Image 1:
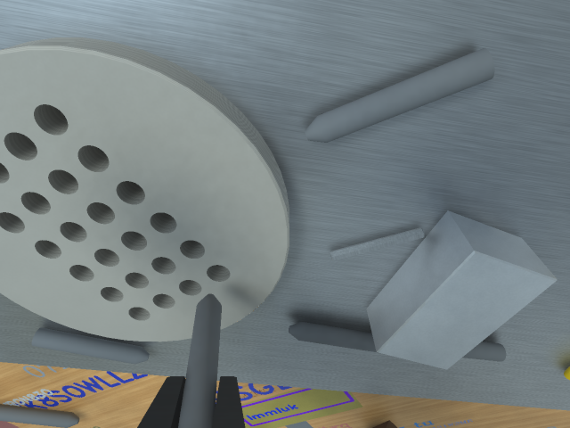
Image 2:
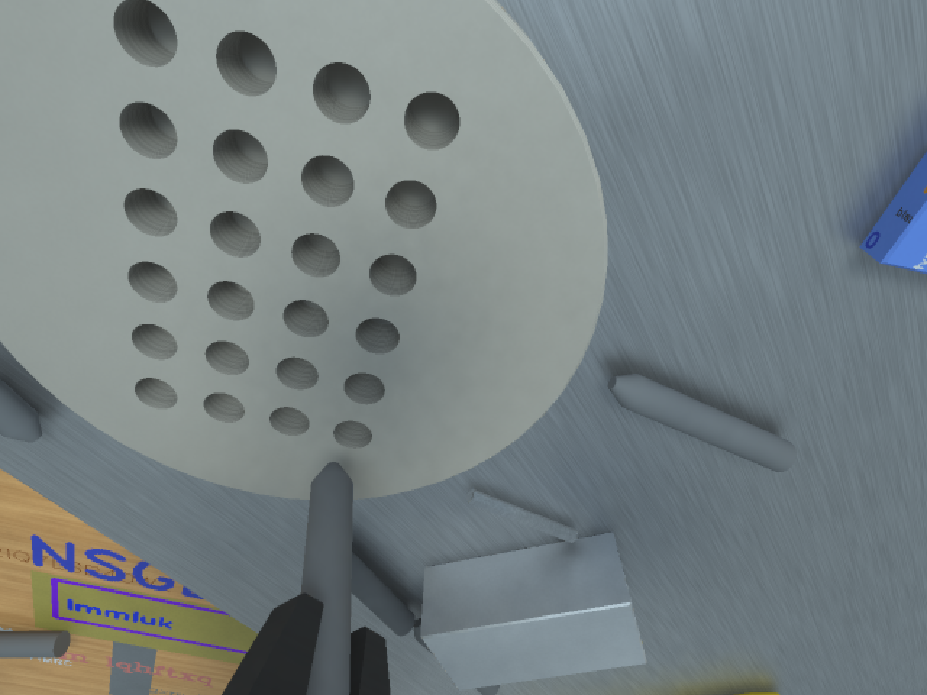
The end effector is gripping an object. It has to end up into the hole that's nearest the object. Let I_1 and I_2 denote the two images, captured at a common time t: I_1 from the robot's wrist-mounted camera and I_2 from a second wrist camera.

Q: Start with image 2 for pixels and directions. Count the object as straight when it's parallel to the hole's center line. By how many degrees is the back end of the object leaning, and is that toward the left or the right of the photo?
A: 8°, toward the right.
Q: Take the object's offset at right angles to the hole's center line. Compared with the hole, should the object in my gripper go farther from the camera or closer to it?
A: It should go closer to the camera.
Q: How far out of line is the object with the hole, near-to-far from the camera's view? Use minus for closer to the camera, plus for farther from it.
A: +0.9 mm
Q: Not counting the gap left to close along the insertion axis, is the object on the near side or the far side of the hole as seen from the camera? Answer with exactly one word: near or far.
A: far
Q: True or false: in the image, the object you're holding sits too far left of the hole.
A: True
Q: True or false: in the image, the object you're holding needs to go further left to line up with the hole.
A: False
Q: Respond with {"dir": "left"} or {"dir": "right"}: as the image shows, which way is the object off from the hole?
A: {"dir": "left"}
